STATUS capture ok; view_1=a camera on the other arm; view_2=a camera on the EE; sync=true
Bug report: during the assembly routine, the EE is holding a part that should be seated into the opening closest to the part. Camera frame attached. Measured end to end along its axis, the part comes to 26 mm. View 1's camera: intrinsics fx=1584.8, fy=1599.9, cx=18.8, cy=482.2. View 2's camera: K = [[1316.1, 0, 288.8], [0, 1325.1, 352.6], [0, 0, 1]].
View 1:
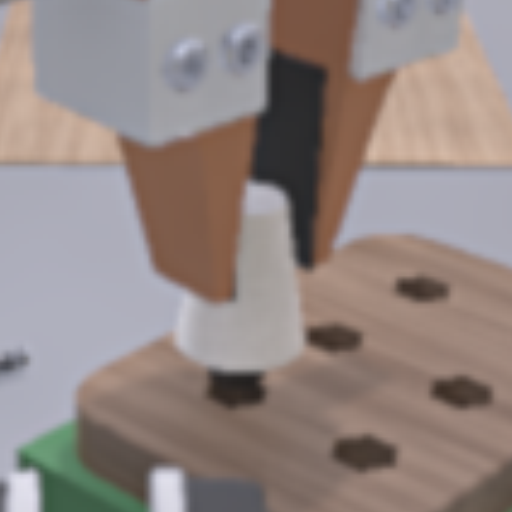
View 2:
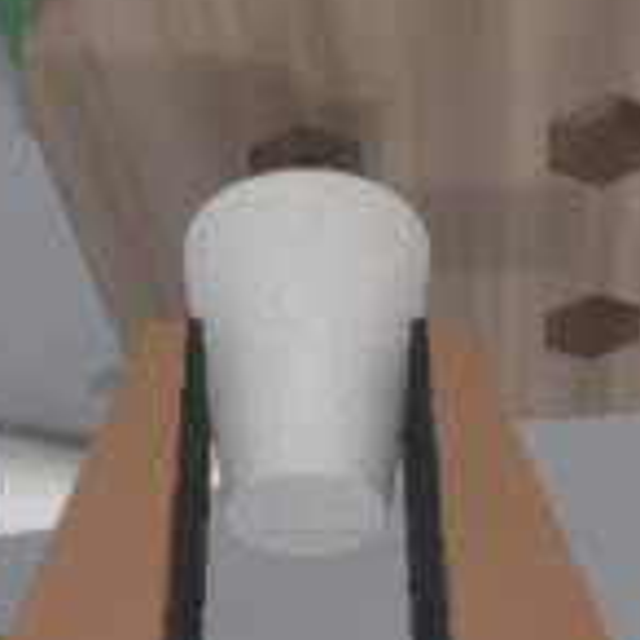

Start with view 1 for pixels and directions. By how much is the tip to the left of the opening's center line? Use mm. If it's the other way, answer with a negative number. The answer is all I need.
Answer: -0.1
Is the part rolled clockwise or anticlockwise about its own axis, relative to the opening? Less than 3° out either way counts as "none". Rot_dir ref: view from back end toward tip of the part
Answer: Clockwise
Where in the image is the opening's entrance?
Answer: (235, 392)
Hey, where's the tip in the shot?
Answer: (237, 377)
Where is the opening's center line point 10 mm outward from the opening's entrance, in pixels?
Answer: (239, 327)
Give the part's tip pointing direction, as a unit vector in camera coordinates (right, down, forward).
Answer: [0.03, 0.83, 0.56]
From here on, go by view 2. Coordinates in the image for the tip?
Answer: (306, 195)
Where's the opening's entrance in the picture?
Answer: (306, 169)
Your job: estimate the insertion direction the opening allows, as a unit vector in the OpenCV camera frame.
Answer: [0.01, -0.81, 0.59]
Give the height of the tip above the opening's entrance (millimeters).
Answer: 2.4 mm
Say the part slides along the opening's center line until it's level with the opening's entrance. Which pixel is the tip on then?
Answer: (306, 171)
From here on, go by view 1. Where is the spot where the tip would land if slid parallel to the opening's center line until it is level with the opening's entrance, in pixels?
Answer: (236, 392)
